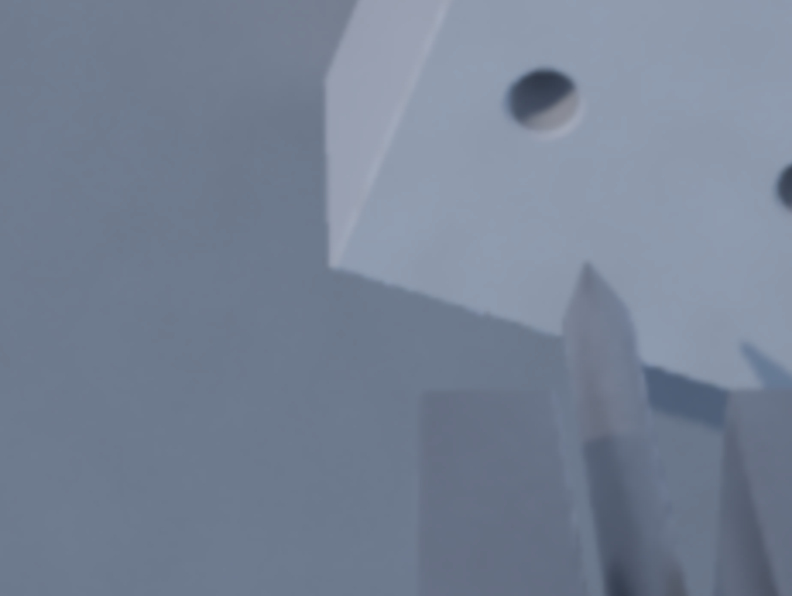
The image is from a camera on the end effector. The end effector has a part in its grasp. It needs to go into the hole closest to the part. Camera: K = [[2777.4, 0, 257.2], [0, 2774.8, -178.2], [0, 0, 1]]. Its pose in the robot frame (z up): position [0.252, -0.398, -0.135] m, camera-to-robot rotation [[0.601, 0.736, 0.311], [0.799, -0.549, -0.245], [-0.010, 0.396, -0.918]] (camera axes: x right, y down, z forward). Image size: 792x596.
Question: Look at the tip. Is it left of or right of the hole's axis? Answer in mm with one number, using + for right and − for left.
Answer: 1
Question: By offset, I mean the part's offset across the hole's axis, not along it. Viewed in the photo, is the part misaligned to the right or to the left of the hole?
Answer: Right
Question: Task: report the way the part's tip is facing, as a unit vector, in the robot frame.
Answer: [-0.01, 0.00, -1.00]
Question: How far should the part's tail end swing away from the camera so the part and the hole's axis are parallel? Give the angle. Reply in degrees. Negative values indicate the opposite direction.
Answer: -0.4
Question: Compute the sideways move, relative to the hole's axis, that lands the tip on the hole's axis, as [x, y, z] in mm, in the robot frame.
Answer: [-3.7, 1.0, 0.0]
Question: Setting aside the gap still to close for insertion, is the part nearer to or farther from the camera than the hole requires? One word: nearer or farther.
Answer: farther
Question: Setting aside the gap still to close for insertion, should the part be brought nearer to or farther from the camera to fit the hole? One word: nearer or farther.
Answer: nearer
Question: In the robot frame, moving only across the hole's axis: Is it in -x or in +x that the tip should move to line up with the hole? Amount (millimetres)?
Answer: 4 mm -x
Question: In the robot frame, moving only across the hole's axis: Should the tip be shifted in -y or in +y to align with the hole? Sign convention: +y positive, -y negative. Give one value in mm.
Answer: 1
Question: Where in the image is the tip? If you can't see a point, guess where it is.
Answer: (587, 265)
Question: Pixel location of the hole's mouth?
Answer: (544, 103)
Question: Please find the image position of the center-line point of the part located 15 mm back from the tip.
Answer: (618, 440)
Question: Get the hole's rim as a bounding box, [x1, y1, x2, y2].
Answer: [508, 72, 579, 134]
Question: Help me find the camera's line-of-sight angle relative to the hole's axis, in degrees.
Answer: 29.5
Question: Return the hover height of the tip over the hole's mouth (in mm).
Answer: 11
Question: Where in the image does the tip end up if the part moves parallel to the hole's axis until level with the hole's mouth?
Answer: (567, 160)
